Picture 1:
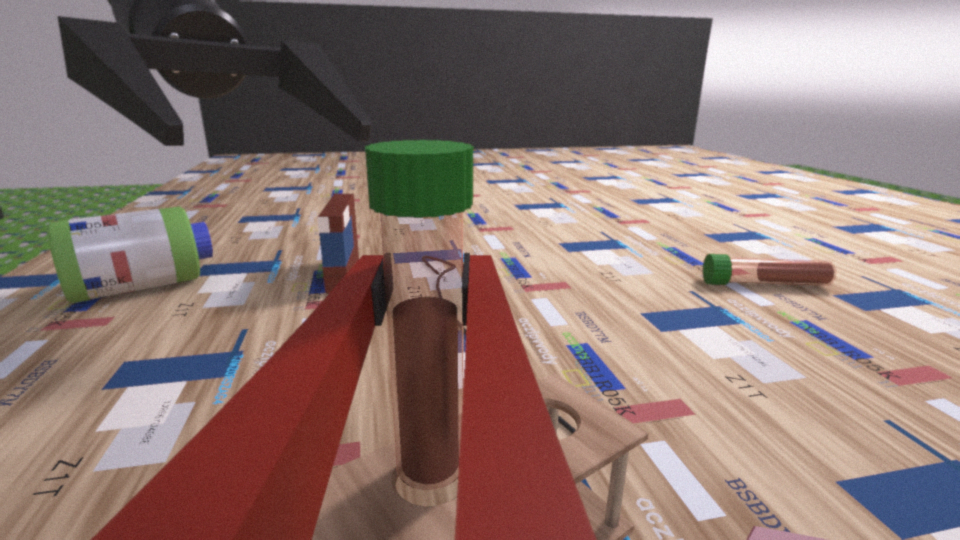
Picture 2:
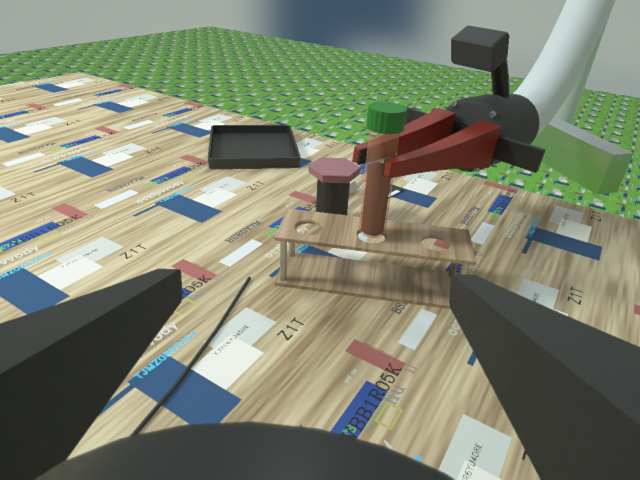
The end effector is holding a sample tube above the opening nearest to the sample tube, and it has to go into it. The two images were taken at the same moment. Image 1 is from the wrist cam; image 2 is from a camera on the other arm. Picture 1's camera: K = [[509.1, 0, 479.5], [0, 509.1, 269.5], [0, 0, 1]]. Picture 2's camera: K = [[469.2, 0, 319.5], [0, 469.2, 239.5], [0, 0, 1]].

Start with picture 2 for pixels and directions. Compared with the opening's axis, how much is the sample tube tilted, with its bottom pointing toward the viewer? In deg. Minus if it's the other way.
-0.2
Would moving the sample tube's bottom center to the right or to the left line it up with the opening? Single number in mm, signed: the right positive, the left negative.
0.2
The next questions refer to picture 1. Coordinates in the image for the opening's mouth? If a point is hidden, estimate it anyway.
(430, 475)
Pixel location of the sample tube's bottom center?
(430, 467)
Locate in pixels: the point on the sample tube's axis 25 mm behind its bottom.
(427, 393)
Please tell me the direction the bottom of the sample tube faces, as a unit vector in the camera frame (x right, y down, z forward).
[-0.01, 0.93, 0.36]
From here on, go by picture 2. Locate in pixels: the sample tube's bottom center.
(371, 231)
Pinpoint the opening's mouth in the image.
(371, 234)
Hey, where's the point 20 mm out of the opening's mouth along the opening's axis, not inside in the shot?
(374, 210)
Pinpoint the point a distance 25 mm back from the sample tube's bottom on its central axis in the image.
(375, 200)
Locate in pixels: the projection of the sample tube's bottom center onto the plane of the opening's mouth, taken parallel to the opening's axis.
(371, 234)
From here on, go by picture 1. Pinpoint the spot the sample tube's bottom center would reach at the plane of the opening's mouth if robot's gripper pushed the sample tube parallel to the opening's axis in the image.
(430, 474)
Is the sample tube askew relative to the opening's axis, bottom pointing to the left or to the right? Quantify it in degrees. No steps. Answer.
0.1° right
